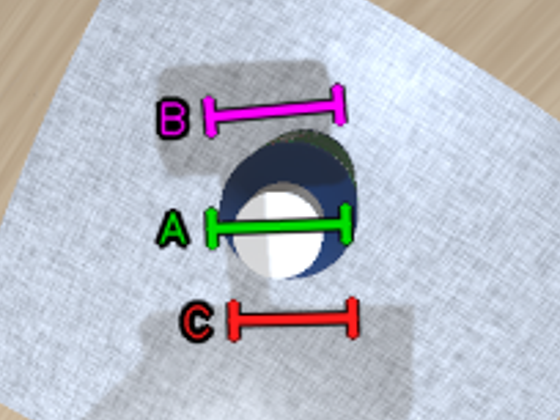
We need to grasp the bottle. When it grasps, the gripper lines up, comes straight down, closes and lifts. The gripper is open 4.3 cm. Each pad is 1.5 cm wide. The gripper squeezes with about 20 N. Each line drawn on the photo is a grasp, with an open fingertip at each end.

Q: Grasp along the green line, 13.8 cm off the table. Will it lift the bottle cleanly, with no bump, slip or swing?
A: Yes
